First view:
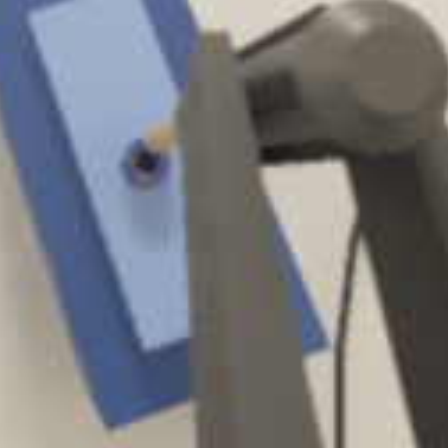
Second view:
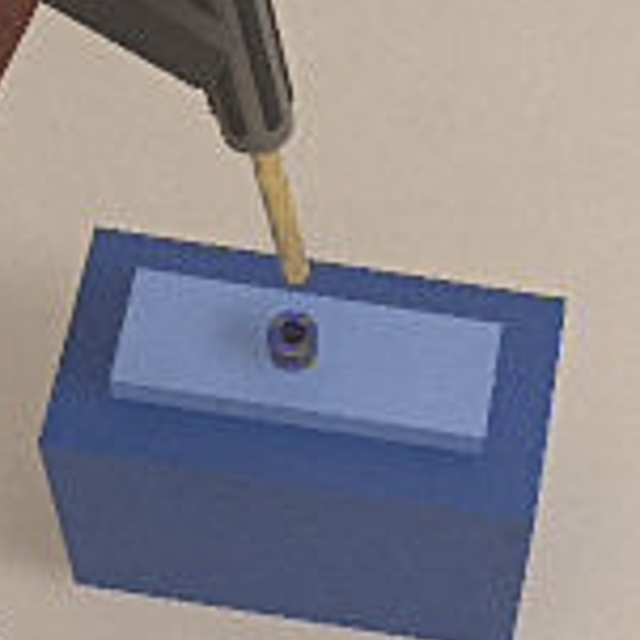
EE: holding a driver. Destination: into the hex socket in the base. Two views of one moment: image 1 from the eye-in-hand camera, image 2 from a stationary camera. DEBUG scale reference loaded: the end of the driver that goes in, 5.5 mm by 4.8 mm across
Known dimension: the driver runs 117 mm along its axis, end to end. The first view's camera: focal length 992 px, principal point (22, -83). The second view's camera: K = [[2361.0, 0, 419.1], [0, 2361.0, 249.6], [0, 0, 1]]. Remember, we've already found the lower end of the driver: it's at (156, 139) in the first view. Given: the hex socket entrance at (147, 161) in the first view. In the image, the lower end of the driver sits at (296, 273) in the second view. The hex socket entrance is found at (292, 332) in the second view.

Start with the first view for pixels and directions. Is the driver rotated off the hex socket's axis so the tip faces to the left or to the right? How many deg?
3° left
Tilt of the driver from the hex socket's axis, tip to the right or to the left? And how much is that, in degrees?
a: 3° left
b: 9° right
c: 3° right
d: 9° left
a
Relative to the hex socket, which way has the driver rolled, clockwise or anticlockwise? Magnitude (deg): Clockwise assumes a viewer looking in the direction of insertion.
Hard to tell from this view: somewhere between 39° clockwise and 6° clockwise. I'd look again from closer, or from another side.
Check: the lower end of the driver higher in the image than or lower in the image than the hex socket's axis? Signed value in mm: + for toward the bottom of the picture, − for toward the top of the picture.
-1
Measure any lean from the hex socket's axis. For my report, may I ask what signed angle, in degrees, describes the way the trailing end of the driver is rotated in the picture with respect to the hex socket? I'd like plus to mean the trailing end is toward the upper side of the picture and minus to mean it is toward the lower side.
-6°
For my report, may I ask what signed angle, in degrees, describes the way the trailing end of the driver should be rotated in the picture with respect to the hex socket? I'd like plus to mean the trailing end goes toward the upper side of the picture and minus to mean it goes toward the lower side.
+6°
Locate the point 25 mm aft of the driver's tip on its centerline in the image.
(180, 132)
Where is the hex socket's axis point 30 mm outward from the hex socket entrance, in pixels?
(163, 140)
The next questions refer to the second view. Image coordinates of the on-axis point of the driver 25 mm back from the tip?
(279, 208)
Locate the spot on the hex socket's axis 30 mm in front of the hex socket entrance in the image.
(290, 261)
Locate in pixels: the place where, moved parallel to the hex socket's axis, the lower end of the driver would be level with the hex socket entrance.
(298, 331)
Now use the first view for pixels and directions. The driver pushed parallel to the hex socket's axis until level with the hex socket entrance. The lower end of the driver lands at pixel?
(143, 157)
